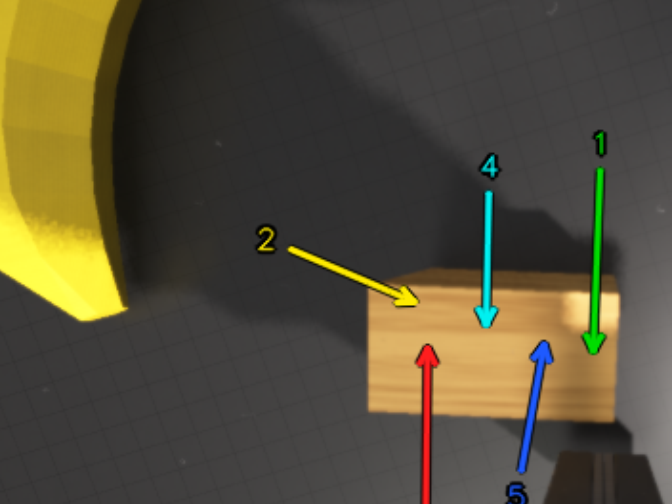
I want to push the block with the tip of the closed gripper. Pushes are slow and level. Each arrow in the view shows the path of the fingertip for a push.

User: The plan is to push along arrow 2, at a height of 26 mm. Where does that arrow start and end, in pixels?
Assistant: From [290, 249] to [414, 301]

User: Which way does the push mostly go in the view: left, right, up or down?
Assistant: right

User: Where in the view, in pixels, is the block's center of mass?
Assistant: [508, 333]

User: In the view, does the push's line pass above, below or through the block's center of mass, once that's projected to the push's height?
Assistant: Through it

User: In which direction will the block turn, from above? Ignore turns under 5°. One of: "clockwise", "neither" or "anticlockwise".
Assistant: neither
